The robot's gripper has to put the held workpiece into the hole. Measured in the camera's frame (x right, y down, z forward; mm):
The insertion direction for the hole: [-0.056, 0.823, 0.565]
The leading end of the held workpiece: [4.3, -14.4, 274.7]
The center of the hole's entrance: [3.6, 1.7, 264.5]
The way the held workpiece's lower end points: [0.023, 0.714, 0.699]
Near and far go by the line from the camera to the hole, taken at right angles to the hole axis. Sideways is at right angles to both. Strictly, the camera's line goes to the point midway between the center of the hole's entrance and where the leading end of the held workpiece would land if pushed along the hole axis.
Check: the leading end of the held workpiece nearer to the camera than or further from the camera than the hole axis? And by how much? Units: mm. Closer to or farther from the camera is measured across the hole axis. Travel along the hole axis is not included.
Further, 17.5 mm
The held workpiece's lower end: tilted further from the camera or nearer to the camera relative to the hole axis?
Further
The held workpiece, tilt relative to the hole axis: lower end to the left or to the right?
Right
